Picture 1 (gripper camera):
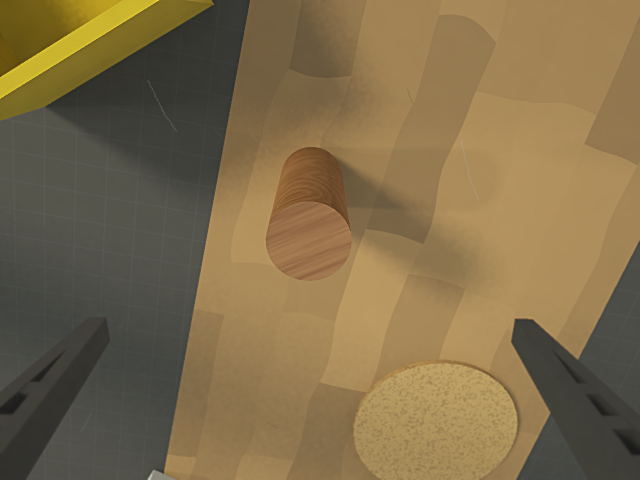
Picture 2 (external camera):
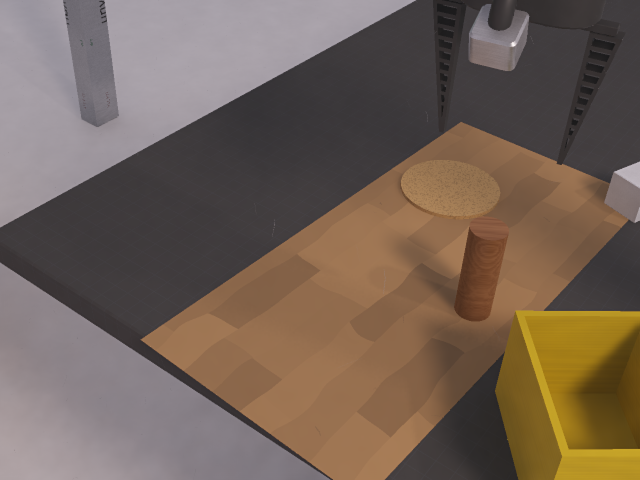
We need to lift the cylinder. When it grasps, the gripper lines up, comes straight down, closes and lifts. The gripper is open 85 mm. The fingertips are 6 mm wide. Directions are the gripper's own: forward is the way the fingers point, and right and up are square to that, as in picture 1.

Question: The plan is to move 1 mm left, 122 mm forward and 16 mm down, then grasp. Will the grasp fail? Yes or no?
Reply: No
